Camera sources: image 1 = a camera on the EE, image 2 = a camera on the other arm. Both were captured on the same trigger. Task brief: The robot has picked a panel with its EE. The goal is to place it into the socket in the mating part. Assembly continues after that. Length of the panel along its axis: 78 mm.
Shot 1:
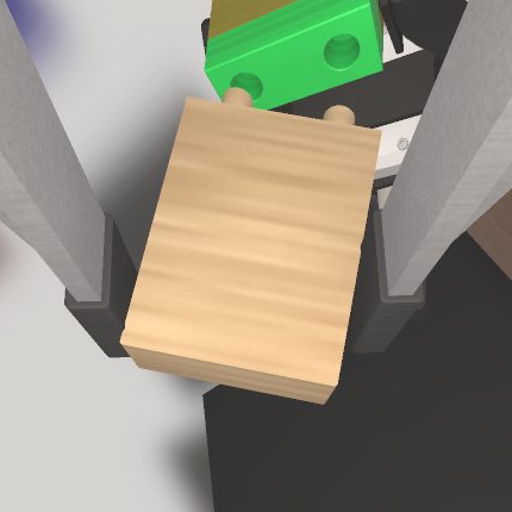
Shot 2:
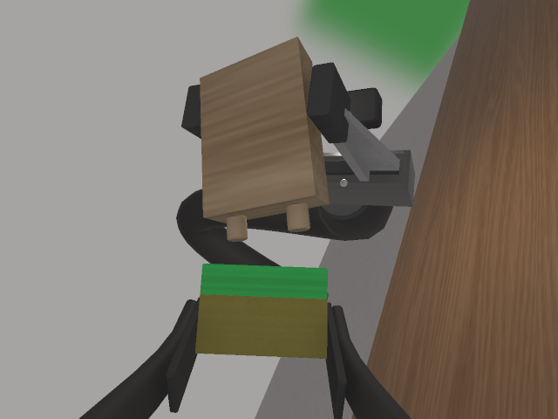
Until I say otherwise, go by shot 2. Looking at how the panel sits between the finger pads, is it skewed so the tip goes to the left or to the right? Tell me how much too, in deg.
right, 13°
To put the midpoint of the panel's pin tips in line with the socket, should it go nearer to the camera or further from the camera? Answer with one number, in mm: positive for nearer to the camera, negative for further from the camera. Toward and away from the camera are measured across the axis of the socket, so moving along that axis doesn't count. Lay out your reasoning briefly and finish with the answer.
Shot 2: tip at (267, 235), socket at (266, 266)
Shot 1: tip at (288, 108), socket at (291, 71)
Let g be the gap along the axis, d the offset away from shot 2's camera, and s the offset to the right in shot 2
s ≈ -0.2 mm
In shot 2 it looks 12.2 mm out along the axis: 1.0 g - 0.02 d = 12.2
In shot 1 it looks 8.0 mm out along the axis: 0.65 g - 0.68 d - 0.34 s = 8.0
Solving: g = 12.2 mm, d = 0.0 mm
=> 0.0
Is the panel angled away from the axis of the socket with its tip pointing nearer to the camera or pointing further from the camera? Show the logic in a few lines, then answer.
Tip at (267, 235)
50 mm back along its center line: (258, 123)
If it were straight, that would be at (272, 120)
The difference has a component of 2.7 px further from the camera
At about 1.06 px/mm, that's 2.7 / 1.06 = 2.5 mm
Its tail end leans asin(2.5 / 50) = 3° that way, so its tip points nearer to the camera
=> nearer
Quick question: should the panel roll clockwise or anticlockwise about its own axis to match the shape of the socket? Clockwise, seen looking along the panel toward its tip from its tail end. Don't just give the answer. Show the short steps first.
Across its tip, its midline runs from (229, 241) to (309, 228)
Matched to the socket, that would run from (222, 239) to (311, 231)
So it's rolled about 25° clockwise
=> anticlockwise
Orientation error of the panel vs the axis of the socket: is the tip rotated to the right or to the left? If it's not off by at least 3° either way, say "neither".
right
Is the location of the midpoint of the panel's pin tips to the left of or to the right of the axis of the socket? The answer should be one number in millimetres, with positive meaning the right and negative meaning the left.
-0.2
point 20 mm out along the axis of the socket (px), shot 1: (287, 132)
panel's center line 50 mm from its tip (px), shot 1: (251, 273)
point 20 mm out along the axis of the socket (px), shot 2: (268, 216)
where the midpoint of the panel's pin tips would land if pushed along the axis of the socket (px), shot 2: (265, 266)
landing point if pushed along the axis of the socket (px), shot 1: (291, 71)
